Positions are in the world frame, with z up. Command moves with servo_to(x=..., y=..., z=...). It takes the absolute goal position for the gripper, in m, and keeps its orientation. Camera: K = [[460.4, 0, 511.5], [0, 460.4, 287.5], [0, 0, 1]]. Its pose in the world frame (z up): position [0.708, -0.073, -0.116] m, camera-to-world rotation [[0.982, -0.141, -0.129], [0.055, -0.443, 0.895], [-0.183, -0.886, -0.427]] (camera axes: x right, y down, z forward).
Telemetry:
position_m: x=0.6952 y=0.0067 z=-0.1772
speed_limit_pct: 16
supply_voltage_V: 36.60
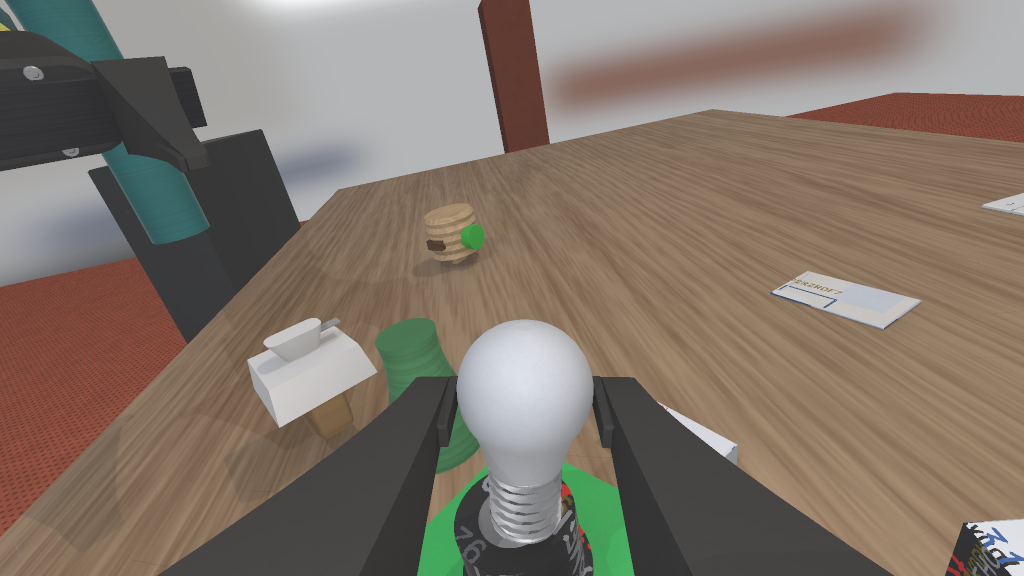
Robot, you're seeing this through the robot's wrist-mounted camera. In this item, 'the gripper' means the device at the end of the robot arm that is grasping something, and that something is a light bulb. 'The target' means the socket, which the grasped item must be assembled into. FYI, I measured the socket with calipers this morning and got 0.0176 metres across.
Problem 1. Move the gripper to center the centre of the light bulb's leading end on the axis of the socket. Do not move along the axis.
servo_to(x=0.6922, y=0.0086, z=-0.1772)
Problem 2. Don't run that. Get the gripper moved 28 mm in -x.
servo_to(x=0.6672, y=0.0067, z=-0.1772)
